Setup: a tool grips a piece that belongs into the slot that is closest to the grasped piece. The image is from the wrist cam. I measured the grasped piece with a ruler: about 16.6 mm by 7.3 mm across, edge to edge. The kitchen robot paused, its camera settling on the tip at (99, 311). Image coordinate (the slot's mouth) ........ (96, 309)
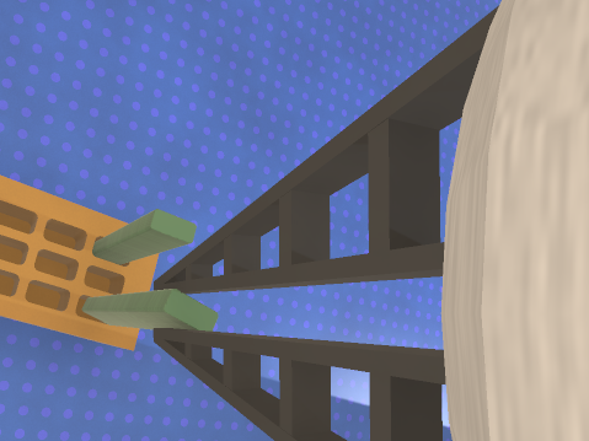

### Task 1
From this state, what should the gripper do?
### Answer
Turn the piece 11 deg counterclockwise, as seen from its tail end. Then slide it straight in.
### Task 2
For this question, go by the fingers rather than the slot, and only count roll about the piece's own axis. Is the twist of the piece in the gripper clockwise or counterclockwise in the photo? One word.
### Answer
clockwise
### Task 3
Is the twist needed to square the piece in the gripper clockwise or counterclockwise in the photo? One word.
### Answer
counterclockwise
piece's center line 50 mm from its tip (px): (139, 311)
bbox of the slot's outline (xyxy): [74, 293, 118, 326]
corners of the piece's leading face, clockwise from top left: (87, 296), (117, 312), (111, 326), (80, 310)
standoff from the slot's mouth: 0.001 m
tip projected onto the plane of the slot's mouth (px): (98, 311)
